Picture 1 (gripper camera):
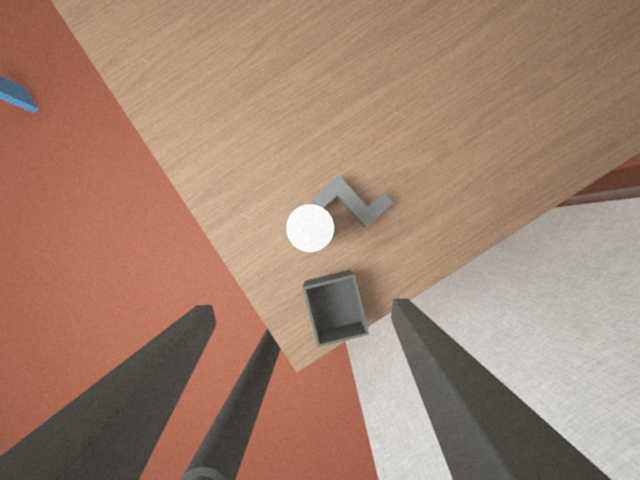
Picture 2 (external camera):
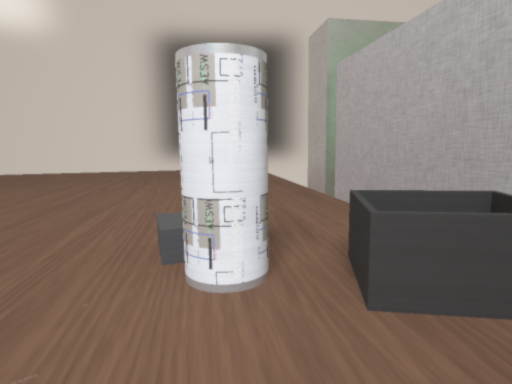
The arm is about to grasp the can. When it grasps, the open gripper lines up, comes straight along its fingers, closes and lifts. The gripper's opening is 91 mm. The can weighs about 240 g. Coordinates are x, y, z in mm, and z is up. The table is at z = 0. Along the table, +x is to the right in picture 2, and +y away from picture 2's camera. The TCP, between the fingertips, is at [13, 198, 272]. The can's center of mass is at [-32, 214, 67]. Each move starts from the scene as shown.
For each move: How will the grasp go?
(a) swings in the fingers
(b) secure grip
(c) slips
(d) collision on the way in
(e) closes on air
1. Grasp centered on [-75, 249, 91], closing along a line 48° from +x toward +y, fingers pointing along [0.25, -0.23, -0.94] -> e
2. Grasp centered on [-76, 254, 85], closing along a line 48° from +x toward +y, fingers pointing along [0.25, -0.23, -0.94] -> e
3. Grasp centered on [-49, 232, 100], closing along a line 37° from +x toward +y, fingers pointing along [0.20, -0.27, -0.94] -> c
